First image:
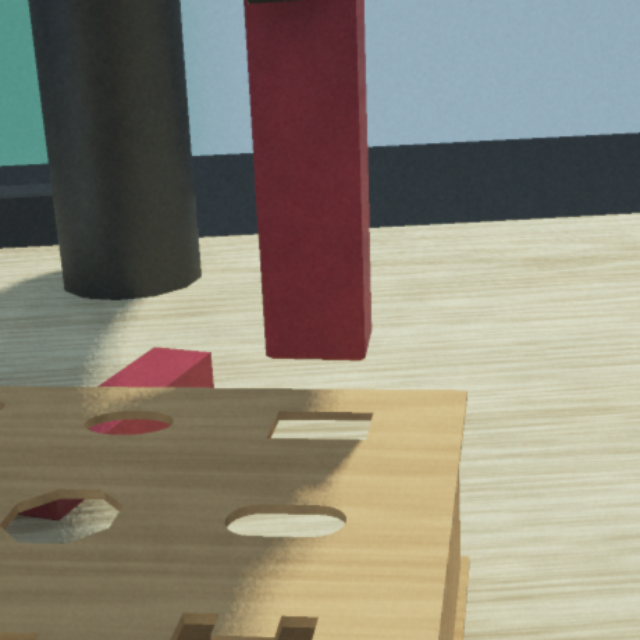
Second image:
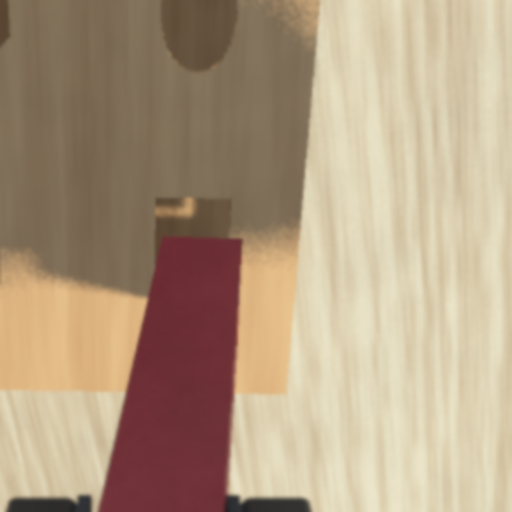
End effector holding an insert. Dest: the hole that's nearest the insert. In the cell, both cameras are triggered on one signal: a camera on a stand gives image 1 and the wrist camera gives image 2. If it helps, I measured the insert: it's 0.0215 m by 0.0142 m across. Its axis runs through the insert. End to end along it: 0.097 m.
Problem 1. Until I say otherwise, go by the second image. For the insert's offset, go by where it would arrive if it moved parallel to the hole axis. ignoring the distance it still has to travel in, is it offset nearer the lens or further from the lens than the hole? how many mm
further from the lens, 1 mm
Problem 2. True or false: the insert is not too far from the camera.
False
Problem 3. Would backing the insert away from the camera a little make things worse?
Yes
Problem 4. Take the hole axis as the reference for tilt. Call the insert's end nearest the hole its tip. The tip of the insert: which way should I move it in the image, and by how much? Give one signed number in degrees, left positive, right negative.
5°
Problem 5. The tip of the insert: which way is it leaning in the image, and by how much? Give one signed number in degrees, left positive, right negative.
-5°
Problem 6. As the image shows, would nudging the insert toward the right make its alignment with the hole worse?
Yes
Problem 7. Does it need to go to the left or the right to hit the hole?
left
